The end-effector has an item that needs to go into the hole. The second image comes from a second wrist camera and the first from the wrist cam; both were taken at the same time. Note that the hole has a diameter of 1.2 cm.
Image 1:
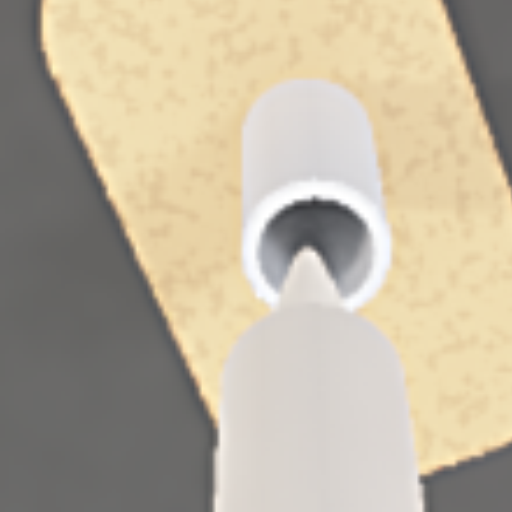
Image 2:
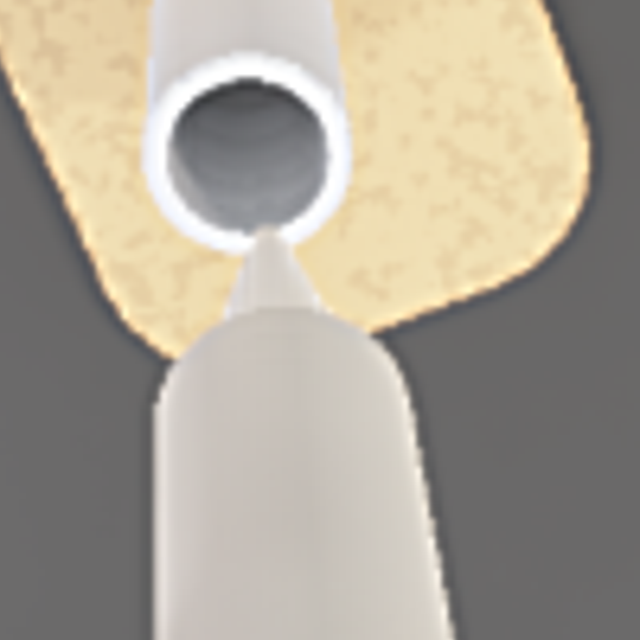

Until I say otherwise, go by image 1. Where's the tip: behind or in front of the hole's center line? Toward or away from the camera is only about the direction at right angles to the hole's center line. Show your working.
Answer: Image 1: tip at (307,260), hole at (316,252)
Image 2: tip at (267,241), hole at (248,157)
Let g be the gap along the axis, d the offset away from image 1's camera, and s the offset to the right in image 1
s ≈ -0.9 mm
In image 1 it looks 0.6 mm out along the axis: 0.37 g + 0.93 d + 0.01 s = 0.6
In image 2 it looks 5.9 mm out along the axis: 0.33 g - 0.94 d + 0.04 s = 5.9
Solving: g = 9.3 mm, d = -3.0 mm
Answer: in front
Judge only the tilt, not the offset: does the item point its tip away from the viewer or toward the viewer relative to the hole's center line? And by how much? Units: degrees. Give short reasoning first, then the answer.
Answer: If it were straight, the item would be seen about 22° from end-on
It's seen about 21° from end-on
Its tail end leans 22 - 21 = 1° toward the viewer, so its tip points away from the viewer
Answer: away, 1°
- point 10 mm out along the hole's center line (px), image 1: (319,292)
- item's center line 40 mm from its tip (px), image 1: (315,445)
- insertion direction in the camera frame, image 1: [-0.06, -0.47, 0.88]
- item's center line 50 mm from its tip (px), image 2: (298,587)
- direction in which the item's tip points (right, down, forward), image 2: [-0.07, -0.46, 0.89]
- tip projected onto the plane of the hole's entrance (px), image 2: (264,195)
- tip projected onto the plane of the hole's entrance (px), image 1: (304,225)
